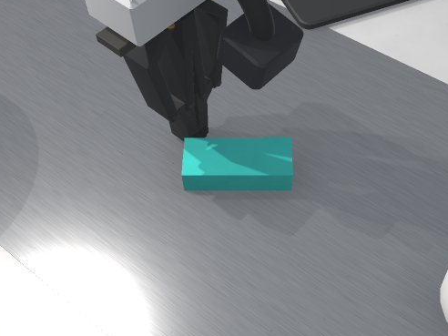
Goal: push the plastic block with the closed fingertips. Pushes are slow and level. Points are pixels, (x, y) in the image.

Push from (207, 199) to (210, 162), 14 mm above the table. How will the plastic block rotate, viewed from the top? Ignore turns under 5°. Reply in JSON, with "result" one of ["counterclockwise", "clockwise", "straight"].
{"result": "clockwise"}

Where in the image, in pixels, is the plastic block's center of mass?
(237, 164)
